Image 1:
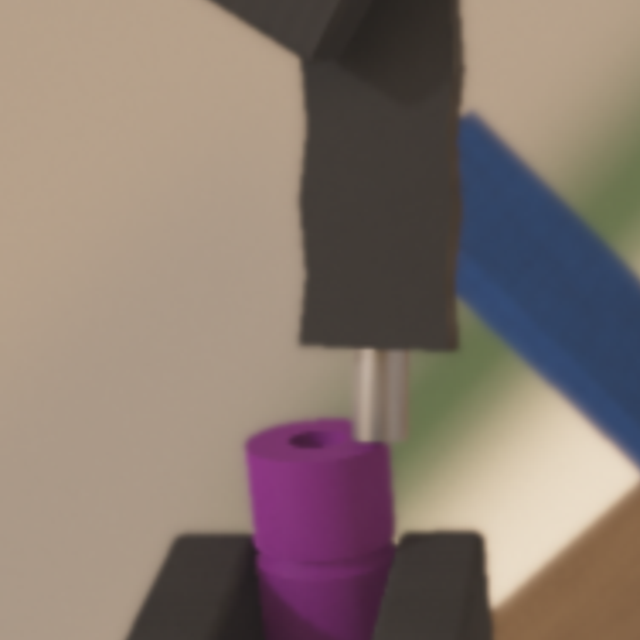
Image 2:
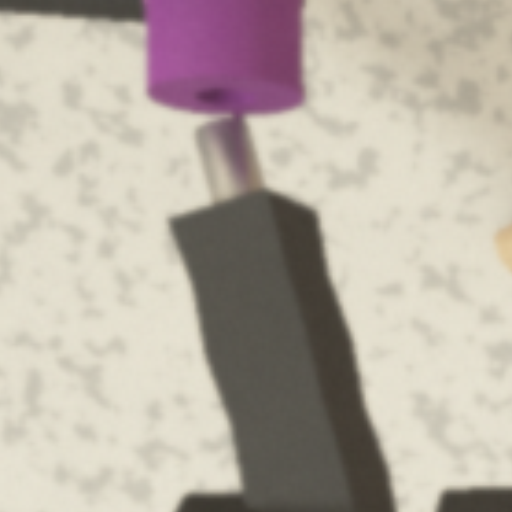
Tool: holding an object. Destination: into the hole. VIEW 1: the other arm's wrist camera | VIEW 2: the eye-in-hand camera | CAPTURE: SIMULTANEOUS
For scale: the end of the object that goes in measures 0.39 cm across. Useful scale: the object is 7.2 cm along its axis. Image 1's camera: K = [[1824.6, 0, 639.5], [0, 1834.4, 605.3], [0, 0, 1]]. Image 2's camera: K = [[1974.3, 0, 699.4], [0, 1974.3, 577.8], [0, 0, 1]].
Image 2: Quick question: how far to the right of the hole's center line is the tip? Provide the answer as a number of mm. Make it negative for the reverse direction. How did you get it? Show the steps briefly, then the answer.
Tip at (220, 126), hole at (225, 97)
Gap along the axis ≈ 0.6 mm
Pushed straight in, it lands at (220, 117)
Its miss has a component of 5.8 px left
Scale that way ≈ 15.19 px/mm
Offset = 5.8 / 15.19 = 0.4 mm
Answer: -0.4

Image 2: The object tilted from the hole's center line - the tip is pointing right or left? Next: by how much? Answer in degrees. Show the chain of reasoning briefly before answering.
Tip at (220, 126)
20 mm back along its center line: (297, 405)
If it were straight, that would be at (223, 415)
The difference has a component of 73.5 px right
At about 14.86 px/mm, that's 73.5 / 14.86 = 4.9 mm
Its rear end leans asin(4.9 / 20) = 14° that way, so its tip points left
Answer: left, 14°

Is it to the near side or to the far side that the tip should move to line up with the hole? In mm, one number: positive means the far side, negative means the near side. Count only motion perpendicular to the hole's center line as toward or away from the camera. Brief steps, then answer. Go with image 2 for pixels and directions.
Image 2: tip at (220, 126), hole at (225, 97)
Image 1: tip at (380, 440), hole at (317, 439)
Let g be the gap along the axis, d the offset away from image 2's camera, and s the offset to the right in image 2
s ≈ -0.4 mm
In image 2 it looks 2.0 mm out along the axis: 0.97 g + 0.25 d = 2.0
In image 1 it looks 4.3 mm across the axis (right is positive): 0.83 d + 0.56 s = 4.3
Solving: g = 0.7 mm, d = 5.5 mm
Answer: -5.5
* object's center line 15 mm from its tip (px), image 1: (382, 220)
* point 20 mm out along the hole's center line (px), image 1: (290, 152)
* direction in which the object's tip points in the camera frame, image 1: [-0.03, 0.99, 0.15]
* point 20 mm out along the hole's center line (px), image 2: (229, 397)
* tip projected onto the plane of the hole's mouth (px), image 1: (380, 448)

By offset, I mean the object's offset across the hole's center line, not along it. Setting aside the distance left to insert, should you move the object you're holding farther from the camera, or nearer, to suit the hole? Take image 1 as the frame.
Farther

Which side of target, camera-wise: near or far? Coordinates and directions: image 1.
Near.

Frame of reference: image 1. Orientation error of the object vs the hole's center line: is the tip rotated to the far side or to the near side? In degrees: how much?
near side, 14°
